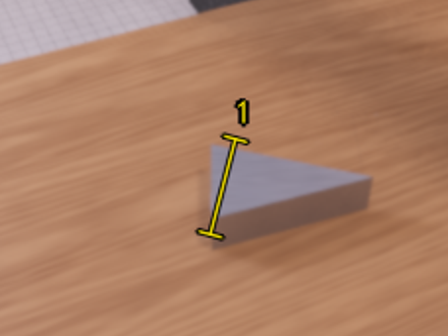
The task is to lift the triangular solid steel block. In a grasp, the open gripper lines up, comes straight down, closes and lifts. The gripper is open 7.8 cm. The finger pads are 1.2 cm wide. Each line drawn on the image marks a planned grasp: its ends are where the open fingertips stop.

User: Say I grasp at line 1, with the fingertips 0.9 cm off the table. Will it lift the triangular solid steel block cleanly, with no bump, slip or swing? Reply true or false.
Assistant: false
